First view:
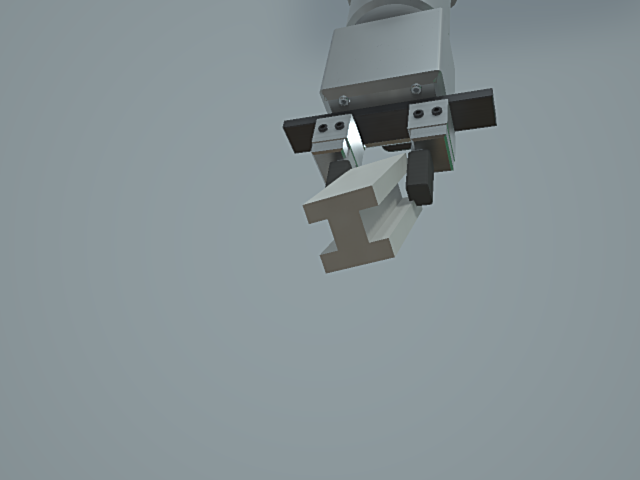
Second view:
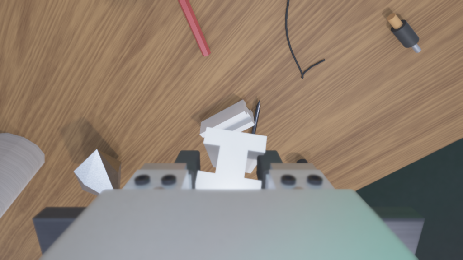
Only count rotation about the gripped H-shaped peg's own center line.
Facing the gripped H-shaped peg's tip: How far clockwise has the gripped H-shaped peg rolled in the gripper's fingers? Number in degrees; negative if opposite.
-9
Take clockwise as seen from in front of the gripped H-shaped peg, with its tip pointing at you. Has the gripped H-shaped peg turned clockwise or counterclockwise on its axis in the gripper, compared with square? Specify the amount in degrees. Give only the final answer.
9° counterclockwise
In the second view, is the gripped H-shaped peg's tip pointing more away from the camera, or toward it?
Away
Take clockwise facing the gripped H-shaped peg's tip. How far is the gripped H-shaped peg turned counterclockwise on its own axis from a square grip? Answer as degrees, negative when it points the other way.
+9
